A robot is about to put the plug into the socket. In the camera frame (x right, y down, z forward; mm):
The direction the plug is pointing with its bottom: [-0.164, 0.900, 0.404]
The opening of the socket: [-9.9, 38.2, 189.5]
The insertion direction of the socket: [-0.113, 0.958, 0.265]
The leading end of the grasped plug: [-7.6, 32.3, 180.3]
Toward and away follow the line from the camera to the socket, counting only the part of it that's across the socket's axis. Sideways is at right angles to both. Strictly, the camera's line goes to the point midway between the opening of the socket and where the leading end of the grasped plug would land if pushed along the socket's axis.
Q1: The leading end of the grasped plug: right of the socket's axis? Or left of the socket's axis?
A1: Right
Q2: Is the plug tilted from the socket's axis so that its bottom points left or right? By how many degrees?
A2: 3° left
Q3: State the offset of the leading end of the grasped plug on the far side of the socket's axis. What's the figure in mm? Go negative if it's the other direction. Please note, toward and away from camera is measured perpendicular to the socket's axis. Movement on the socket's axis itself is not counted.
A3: -7.2
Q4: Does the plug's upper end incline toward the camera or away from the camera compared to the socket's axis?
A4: Toward
